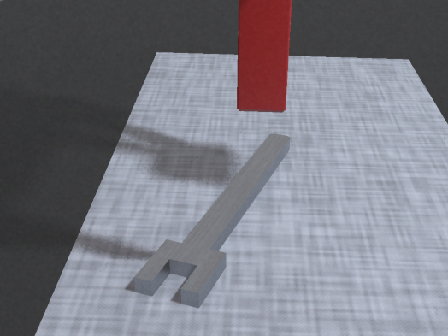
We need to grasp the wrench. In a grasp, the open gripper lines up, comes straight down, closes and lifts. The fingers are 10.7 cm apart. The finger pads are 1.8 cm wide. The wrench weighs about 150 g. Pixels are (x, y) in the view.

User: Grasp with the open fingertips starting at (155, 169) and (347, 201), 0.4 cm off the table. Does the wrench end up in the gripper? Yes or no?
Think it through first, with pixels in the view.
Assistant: Way in: clear.
The fingers overlap it by 0.4 cm from their tips.
Width at the pads: 1.3 cm
Once gripped, the pads press on it head-on.
Weight: about 150 g
Center of mass: (229, 208), 2.7 cm horizontally from the middle of where it's gripped
The pads can hold that.
Answer: Yes
